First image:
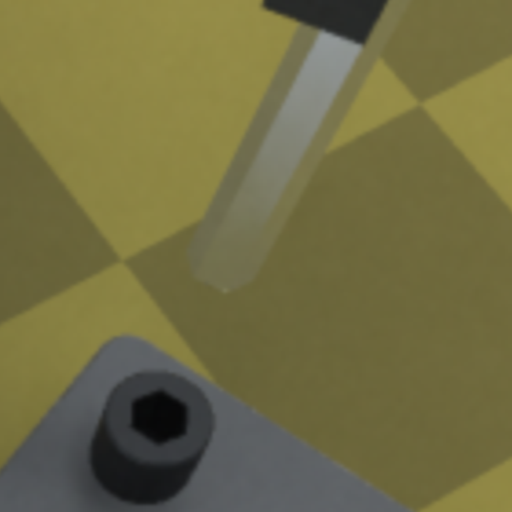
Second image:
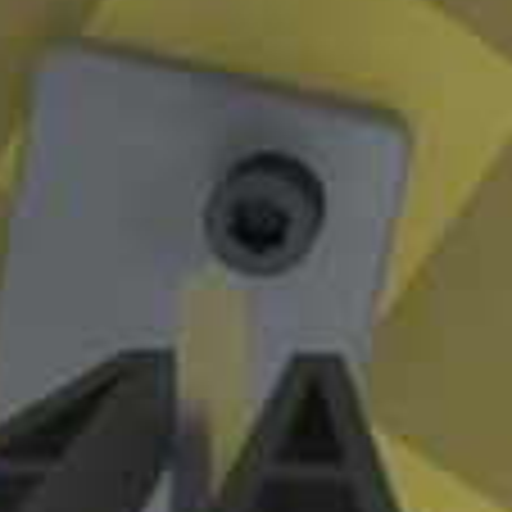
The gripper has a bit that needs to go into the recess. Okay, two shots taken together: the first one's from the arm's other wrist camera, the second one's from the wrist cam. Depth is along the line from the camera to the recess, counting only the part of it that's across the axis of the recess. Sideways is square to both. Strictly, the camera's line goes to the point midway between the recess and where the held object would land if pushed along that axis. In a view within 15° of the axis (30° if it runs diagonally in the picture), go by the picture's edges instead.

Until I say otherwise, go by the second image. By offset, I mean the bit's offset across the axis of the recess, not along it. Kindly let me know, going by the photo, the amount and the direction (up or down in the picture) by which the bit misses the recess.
Up, 1 mm

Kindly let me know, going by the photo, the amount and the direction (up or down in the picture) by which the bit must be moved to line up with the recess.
Down, 1 mm

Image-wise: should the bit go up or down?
Down

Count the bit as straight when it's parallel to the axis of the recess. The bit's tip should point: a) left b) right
b

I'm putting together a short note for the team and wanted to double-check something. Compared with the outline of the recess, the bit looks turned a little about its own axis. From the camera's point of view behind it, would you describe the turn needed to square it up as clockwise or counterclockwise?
Clockwise

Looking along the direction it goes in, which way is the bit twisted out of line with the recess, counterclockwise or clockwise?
It's twisted 12° counterclockwise out of line.

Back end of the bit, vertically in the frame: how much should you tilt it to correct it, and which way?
4°, up
